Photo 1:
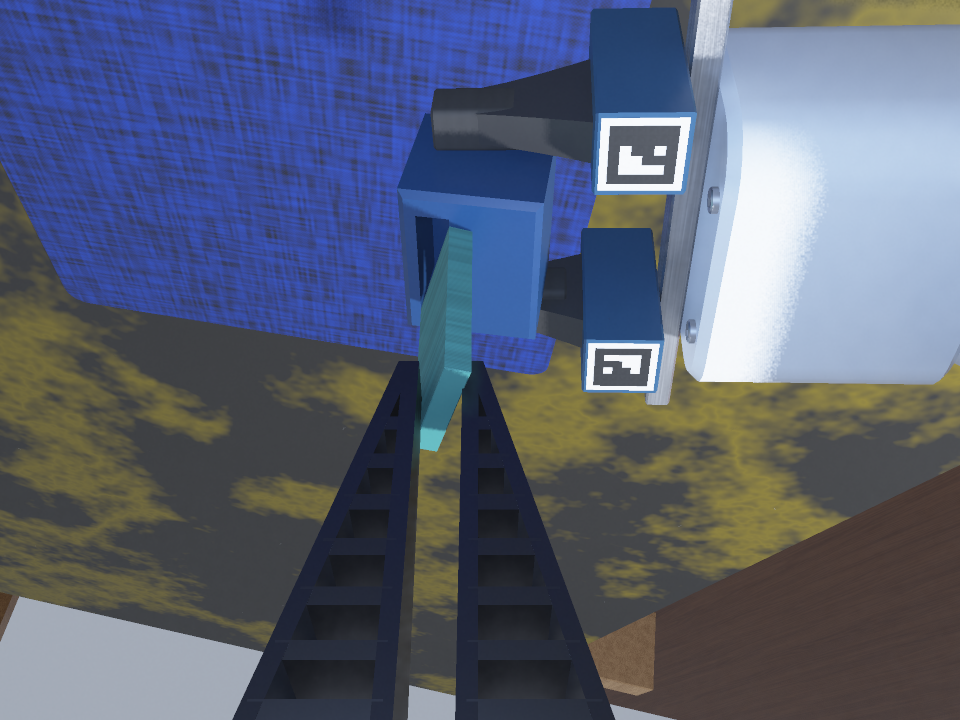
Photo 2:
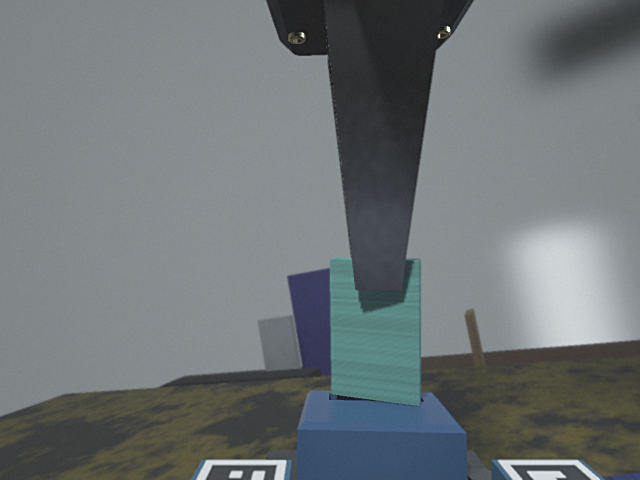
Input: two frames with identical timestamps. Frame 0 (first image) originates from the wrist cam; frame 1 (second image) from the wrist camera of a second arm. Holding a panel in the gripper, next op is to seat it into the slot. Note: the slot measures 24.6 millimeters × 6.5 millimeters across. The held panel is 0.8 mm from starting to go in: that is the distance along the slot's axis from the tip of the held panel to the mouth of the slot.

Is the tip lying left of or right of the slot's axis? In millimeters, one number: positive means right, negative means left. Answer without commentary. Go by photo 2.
+0.2
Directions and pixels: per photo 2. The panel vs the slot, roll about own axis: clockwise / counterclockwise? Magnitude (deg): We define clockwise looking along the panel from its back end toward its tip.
16° clockwise
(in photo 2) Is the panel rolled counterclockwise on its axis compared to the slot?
no
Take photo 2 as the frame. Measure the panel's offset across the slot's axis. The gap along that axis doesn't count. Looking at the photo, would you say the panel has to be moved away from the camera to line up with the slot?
Yes
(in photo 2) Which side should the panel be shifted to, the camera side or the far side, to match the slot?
The far side, 2.5 mm.
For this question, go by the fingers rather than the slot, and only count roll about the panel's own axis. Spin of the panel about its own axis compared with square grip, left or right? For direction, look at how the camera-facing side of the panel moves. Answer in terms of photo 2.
left
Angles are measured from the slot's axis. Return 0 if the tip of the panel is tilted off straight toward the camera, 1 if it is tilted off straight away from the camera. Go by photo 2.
1
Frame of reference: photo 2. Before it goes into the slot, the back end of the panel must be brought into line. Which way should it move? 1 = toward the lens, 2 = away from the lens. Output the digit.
2
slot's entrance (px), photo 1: (434, 266)
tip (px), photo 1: (445, 270)
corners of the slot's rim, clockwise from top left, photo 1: (415, 216), (448, 219), (451, 312), (421, 309)
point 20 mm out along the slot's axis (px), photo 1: (413, 337)
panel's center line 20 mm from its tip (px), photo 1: (443, 344)
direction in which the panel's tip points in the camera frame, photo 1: [0.00, -0.74, 0.67]
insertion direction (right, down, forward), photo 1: [0.16, -0.72, 0.67]
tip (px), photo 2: (375, 396)
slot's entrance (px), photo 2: (375, 397)
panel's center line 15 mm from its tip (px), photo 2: (375, 340)
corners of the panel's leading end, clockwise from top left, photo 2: (336, 387), (421, 398), (419, 406), (331, 394)
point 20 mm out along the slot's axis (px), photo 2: (374, 321)
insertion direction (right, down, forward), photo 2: [0.00, 0.99, -0.10]
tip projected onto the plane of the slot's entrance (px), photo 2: (375, 399)
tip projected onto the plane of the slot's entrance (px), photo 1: (446, 268)
